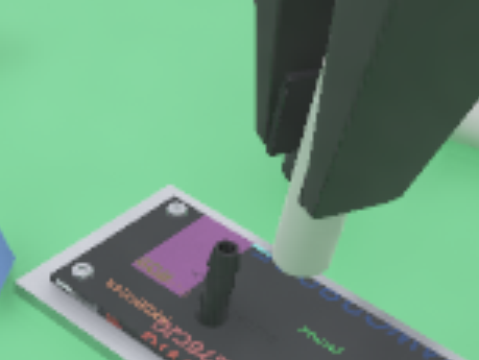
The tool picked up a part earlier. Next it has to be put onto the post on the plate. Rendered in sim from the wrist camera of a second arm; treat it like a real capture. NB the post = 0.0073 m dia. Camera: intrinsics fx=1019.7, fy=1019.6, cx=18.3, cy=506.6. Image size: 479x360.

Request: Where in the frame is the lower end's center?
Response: (301, 256)

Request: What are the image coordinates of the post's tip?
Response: (227, 248)

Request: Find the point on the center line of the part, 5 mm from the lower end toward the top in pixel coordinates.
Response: (306, 239)

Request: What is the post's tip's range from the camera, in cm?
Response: 23.5 cm

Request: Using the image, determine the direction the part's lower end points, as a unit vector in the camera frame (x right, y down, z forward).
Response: [0.01, 0.52, 0.86]

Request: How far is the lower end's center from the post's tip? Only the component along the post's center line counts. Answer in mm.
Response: 2.5 mm

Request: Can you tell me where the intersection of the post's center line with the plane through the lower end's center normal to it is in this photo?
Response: (229, 238)

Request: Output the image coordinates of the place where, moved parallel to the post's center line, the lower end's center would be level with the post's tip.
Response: (298, 265)

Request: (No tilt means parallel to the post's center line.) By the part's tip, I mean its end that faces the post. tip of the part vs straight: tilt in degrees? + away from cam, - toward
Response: +6°

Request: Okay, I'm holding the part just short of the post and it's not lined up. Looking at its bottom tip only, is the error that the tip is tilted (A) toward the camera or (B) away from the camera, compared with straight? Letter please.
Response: B

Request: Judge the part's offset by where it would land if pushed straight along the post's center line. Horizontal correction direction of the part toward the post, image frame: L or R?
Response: L
